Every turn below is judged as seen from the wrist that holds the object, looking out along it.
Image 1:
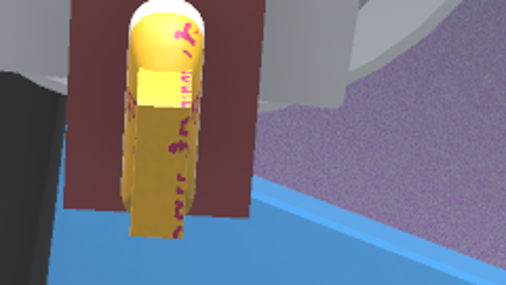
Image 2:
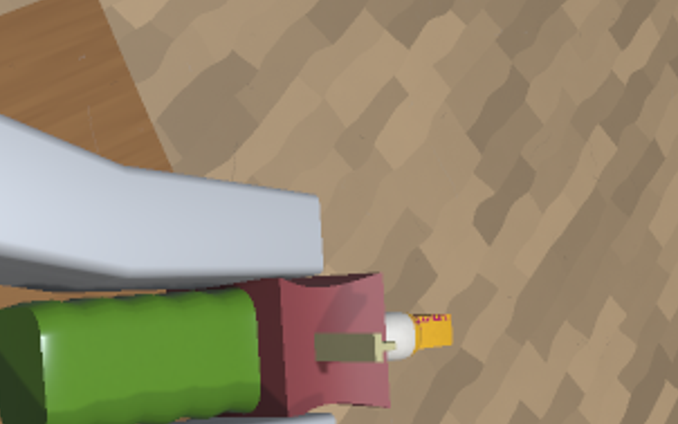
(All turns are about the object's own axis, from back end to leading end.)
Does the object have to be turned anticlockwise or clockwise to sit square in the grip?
anticlockwise
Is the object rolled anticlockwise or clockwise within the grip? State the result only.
clockwise
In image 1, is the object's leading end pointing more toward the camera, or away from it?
toward
